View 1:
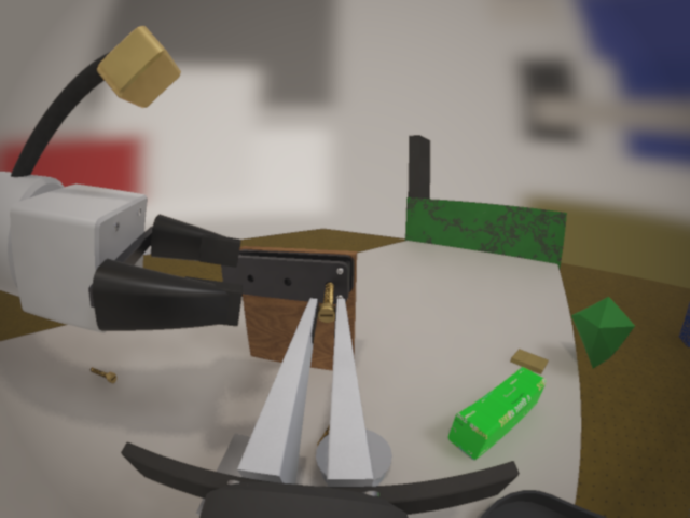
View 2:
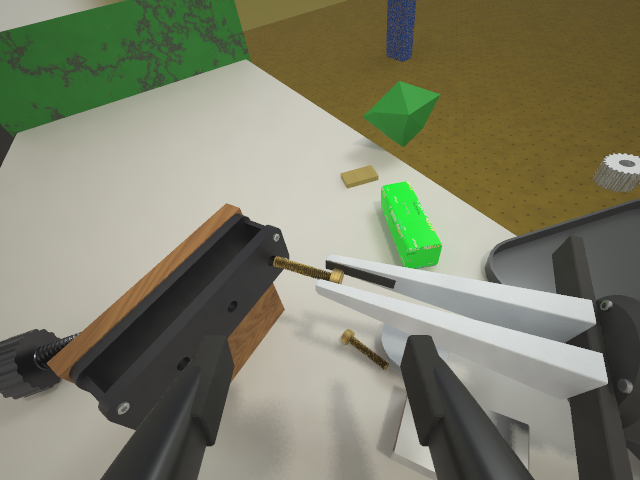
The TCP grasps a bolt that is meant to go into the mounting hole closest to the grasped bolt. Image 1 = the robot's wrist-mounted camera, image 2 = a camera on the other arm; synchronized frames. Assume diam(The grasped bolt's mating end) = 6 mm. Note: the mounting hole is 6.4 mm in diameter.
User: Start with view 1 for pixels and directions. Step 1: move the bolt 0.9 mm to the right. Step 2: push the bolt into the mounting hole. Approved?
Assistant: No. That move goes the wrong way. Swing the bolt's tail end 11° to the left and 8° toward the top of the picture, pivoting on its tip. Shift the bolt 0.9 mm to the left. Then guide it straight in.
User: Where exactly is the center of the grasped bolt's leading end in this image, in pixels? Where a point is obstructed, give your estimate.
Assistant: [329, 286]
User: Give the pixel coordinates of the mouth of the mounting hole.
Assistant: [329, 285]
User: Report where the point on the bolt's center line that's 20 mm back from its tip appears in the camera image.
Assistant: [328, 300]
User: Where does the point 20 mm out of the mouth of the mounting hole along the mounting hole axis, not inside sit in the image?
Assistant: [322, 295]
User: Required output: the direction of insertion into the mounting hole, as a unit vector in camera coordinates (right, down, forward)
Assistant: [0.19, -0.22, 0.96]
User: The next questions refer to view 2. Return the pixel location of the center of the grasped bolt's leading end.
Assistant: [275, 260]
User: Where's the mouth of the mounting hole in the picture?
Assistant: [271, 260]
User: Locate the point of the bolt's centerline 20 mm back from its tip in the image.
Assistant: [308, 271]
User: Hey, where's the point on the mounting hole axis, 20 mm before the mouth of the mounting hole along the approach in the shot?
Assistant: [300, 273]
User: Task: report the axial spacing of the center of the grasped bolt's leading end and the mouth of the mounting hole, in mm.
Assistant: 1.8
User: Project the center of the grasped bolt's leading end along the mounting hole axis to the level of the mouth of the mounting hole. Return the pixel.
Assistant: [272, 259]
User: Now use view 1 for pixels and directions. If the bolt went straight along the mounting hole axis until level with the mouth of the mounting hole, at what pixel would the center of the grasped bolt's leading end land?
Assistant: [330, 285]
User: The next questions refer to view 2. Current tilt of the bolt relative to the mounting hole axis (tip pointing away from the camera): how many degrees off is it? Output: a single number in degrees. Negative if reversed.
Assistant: -12
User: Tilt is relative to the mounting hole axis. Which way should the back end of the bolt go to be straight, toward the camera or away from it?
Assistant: Toward the camera, by 12°.
